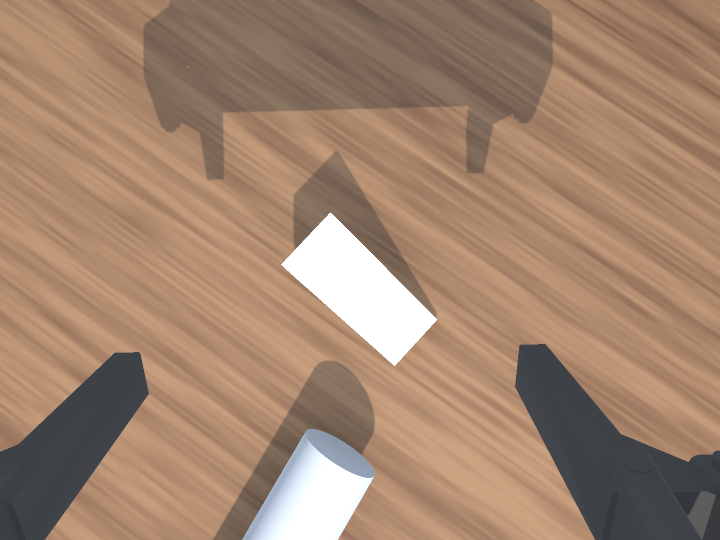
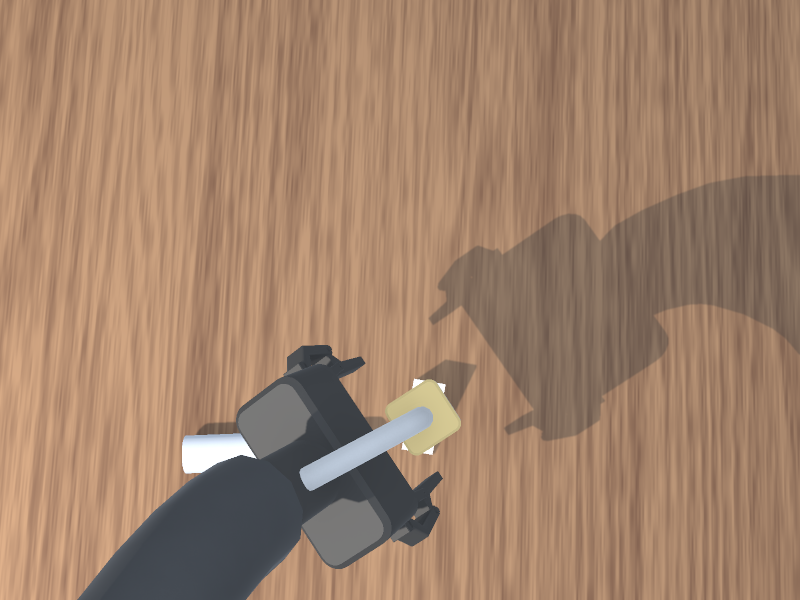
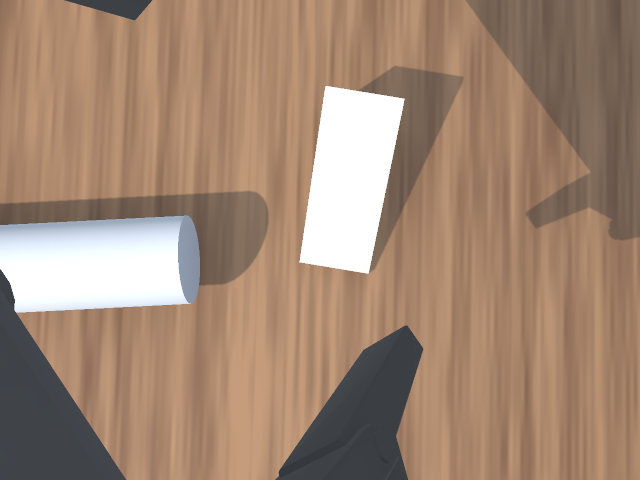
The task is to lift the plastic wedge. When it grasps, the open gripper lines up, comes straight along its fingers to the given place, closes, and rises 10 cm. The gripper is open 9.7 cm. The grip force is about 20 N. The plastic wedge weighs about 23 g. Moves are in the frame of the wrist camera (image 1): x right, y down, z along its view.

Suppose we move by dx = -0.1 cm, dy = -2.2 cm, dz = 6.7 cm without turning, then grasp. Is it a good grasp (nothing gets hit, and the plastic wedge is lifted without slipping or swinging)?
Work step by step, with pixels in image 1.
Open fingertips: [217, 283] and [459, 278]
Their height above the table: 0.9 cm
Way in: clear.
The fingers overlap it by 1.6 cm from their tips.
Width at the pads: 4.3 cm
Once gripped, the pads press on it about 5° from head-on.
Weight: about 23 g
Center of mass: [350, 280]
The pads can hold that.
Answer: Yes.
